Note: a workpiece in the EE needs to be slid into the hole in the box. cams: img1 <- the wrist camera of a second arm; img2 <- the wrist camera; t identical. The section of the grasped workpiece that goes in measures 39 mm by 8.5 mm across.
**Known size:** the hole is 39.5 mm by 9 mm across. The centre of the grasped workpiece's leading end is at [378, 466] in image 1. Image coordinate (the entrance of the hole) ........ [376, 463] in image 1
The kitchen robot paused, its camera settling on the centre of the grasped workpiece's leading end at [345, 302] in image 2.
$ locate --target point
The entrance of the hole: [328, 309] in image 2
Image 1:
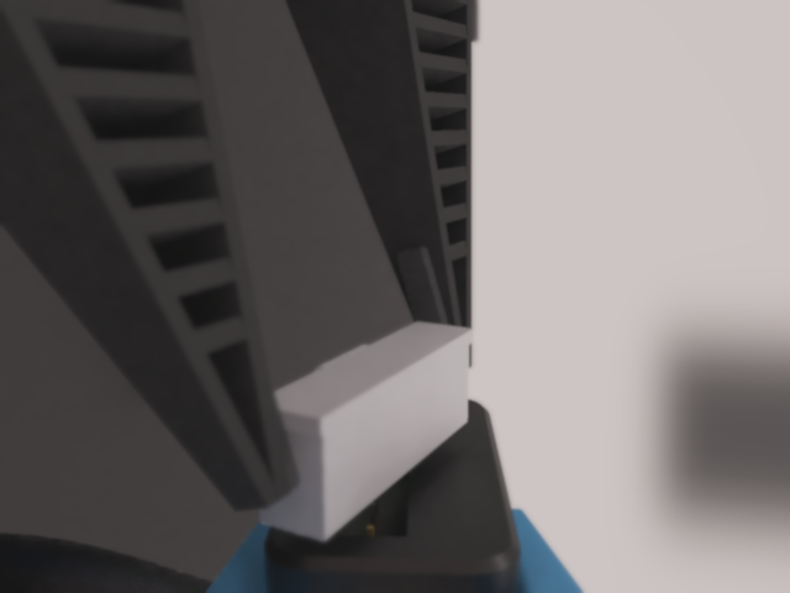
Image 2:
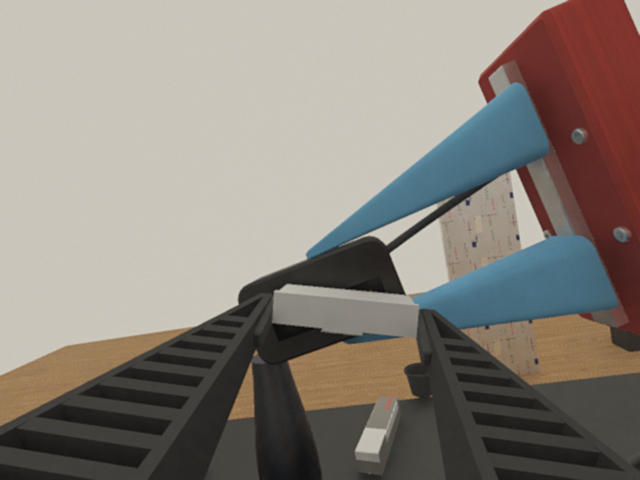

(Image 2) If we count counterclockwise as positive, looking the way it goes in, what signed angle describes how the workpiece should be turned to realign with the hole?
25.9°
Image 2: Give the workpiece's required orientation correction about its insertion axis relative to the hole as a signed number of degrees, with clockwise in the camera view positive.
-25.9°
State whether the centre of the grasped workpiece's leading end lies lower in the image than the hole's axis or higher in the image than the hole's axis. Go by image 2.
Higher
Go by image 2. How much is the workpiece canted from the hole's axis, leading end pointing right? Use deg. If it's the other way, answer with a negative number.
0.0
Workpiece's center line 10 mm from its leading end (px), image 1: [378, 393]
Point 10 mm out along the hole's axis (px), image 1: [376, 394]
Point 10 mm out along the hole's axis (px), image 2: [324, 317]
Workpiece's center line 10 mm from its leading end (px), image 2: [344, 310]
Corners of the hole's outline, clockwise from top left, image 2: [268, 317], [379, 275], [389, 301], [278, 342]
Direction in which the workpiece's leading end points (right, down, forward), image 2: [0.12, -0.05, 0.99]
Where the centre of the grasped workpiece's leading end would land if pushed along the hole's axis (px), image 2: [346, 301]
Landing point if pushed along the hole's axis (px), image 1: [378, 485]
